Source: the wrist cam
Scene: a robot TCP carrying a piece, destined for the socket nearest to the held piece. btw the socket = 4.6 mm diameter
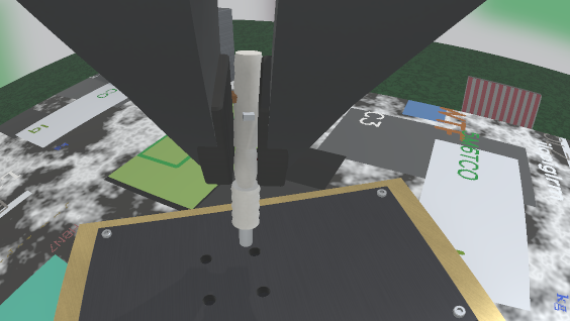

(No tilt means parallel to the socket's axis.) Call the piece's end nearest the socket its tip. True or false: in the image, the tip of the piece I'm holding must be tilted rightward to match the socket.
True

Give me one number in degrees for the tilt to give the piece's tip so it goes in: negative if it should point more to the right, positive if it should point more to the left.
-6°

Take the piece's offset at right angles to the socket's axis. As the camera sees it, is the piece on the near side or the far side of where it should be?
the far side

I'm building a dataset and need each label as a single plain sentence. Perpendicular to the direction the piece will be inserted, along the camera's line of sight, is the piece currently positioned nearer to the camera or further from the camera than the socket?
It is positioned further from the camera.

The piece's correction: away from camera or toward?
Toward the camera.

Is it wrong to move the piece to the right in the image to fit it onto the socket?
No

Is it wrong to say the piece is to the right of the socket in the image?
Yes

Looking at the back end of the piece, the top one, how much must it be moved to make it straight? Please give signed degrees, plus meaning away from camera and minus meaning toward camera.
-4°
